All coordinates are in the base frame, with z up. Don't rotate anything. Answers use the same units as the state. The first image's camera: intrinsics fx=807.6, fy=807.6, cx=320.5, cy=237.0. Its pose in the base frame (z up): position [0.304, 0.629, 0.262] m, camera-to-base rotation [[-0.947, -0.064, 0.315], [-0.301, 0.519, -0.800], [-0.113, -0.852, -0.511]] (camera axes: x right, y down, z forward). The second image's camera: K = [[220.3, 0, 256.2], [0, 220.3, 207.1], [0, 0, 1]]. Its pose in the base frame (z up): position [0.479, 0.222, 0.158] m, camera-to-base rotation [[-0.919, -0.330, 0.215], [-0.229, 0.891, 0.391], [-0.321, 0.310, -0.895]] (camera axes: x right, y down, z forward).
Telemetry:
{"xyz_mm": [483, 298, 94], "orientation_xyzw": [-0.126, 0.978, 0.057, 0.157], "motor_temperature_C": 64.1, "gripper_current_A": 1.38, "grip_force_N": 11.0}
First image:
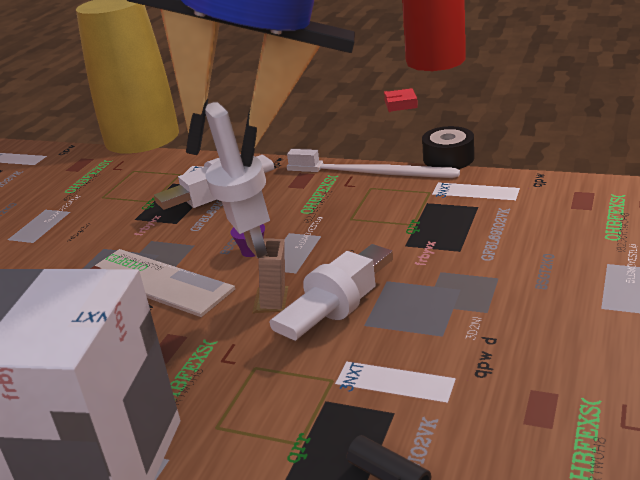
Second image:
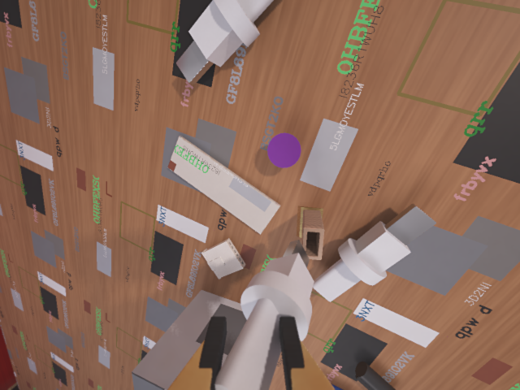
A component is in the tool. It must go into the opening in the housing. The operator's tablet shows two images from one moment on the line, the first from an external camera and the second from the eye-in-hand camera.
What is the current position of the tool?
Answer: [483, 298, 94]
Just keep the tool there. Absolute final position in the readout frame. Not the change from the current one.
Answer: [483, 298, 94]
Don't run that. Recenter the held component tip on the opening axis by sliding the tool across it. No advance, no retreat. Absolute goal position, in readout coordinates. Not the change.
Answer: [477, 292, 93]
